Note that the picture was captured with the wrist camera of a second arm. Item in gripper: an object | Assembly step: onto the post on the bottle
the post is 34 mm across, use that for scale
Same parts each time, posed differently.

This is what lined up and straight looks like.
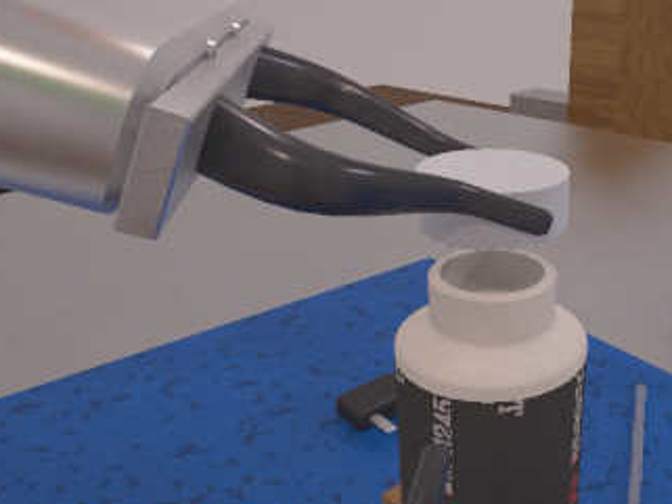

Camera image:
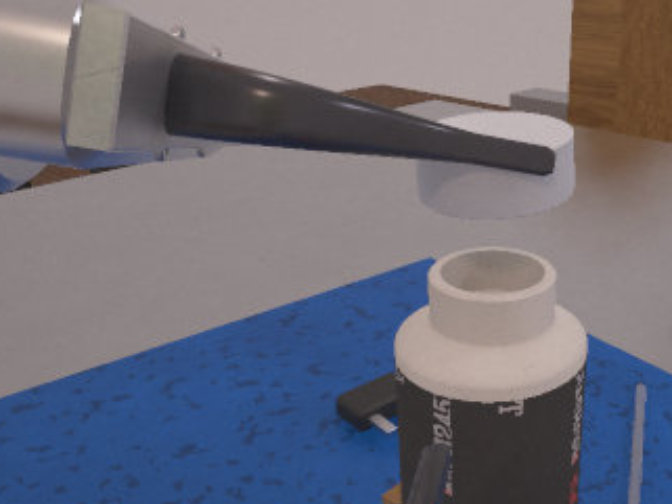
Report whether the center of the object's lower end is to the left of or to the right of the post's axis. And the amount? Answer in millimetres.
0.9 mm right
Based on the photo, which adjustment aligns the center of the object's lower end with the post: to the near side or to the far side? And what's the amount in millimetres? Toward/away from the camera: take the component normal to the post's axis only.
4.2 mm to the far side
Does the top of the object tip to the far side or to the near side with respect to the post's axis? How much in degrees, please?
3° to the near side
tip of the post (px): (492, 270)
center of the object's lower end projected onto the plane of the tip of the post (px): (496, 277)

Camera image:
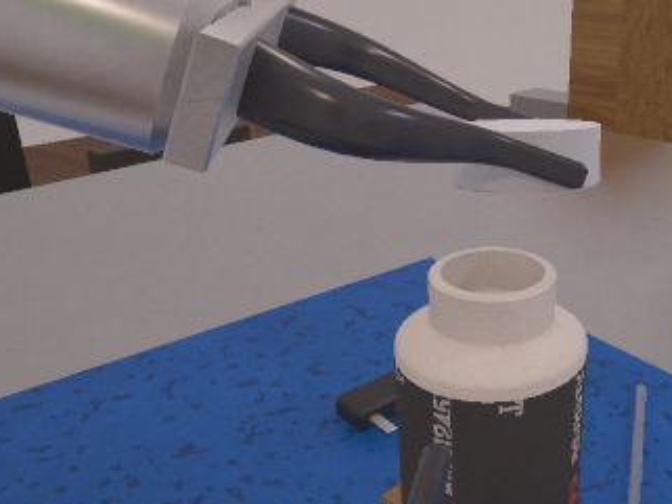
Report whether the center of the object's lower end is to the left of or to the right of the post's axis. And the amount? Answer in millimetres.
8.0 mm right
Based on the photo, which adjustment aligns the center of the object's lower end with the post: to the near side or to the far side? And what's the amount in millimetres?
0.9 mm to the near side
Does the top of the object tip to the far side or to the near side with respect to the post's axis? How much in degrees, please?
9° to the far side
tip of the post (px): (492, 270)
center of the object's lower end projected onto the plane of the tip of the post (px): (523, 269)

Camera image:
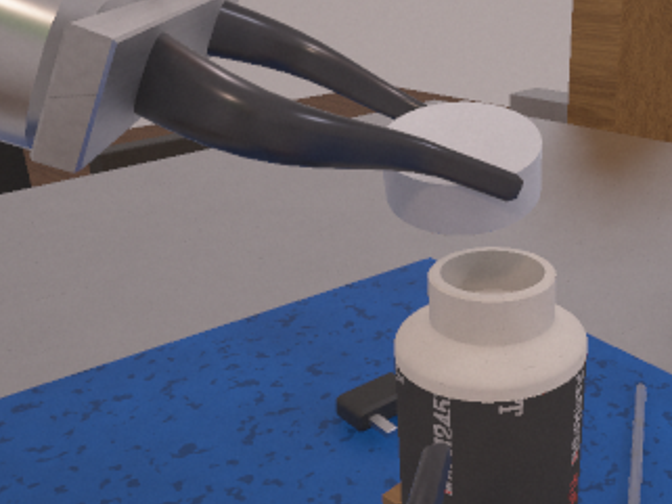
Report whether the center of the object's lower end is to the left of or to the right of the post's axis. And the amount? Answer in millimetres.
7.4 mm left
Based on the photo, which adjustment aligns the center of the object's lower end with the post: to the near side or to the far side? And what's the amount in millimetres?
1.2 mm to the far side
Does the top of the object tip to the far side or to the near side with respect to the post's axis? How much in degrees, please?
16° to the near side
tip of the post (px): (492, 270)
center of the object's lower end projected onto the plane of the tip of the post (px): (464, 272)

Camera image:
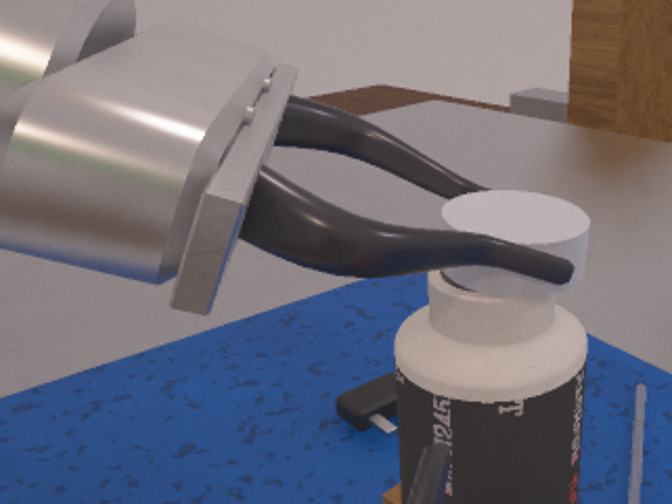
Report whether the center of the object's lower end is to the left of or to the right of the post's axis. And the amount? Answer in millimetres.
5.3 mm right
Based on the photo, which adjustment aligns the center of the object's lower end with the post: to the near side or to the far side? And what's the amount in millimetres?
0.7 mm to the near side
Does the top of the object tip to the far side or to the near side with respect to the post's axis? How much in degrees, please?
1° to the near side
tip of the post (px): (492, 270)
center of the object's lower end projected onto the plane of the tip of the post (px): (512, 269)
